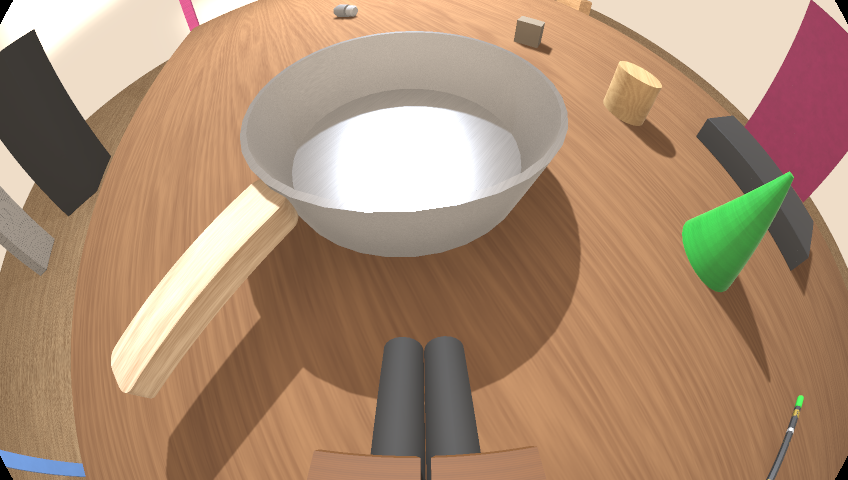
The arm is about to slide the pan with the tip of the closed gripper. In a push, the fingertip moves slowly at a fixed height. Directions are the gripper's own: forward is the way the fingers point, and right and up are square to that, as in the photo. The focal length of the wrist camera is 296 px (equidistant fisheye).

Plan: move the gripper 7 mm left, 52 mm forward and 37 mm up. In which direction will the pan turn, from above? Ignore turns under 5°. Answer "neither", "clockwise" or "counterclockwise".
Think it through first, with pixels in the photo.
The push goes from (423, 355) to (406, 207).
In the photo, it goes mostly up.
The center of mass is at (397, 135).
The push's line passes through the center of mass.
Pushing up, through the center of mass, slides it with almost no turn.
Answer: neither
